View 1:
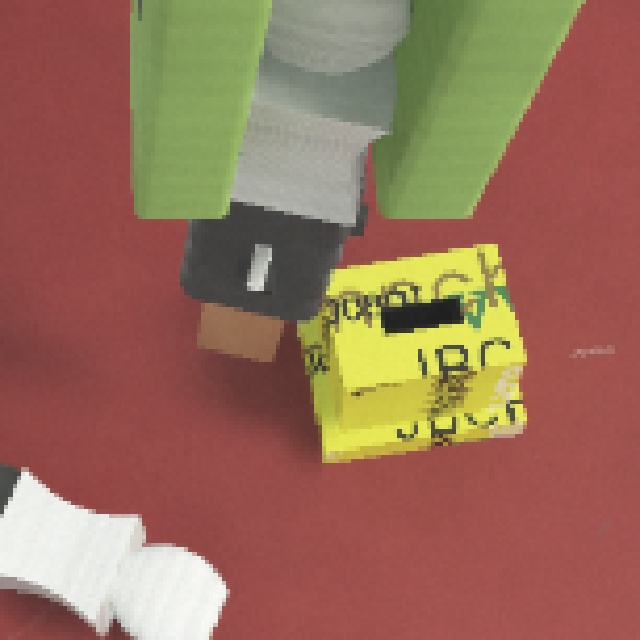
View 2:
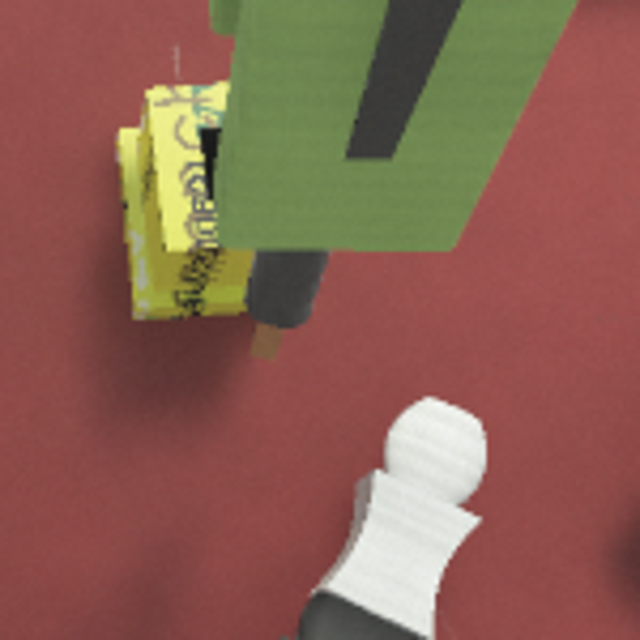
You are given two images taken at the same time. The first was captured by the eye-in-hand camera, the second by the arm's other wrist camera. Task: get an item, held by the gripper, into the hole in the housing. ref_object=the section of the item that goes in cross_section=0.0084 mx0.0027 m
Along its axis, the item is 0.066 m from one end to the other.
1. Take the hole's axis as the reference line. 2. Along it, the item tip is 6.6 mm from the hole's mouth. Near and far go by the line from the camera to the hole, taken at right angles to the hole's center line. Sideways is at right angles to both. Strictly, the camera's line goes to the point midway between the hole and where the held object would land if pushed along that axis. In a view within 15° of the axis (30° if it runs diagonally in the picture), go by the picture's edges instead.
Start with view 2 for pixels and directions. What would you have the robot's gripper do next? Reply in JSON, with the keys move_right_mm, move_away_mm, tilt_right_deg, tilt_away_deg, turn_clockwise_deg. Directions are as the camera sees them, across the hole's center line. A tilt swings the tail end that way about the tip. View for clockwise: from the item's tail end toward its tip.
{"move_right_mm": -12.5, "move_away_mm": 17.0, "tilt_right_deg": 6, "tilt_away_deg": -6, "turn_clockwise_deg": -21}
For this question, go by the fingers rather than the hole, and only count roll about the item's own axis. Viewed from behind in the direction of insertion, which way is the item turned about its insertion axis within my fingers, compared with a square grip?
Clockwise
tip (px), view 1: x=235, y=344
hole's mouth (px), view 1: x=421, y=315
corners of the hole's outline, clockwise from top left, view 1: x=379, y=309, x=457, y=297, x=463, y=321, x=384, y=334
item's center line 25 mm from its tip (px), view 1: x=264, y=236
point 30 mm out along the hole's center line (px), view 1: x=448, y=196
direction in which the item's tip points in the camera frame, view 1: [0.00, 0.44, 0.90]
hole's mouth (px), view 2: x=217, y=163
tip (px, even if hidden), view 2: x=270, y=324
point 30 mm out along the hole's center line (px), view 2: x=258, y=48
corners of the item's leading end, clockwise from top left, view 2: x=266, y=288, x=289, y=293, x=274, y=361, x=250, y=355
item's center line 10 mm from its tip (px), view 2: x=281, y=284
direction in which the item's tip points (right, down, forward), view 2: [0.00, 0.44, 0.90]
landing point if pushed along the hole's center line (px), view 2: x=260, y=340
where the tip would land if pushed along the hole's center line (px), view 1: x=237, y=364
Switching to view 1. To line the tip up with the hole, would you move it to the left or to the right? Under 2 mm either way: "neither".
right
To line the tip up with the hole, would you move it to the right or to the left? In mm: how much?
19.7 mm right
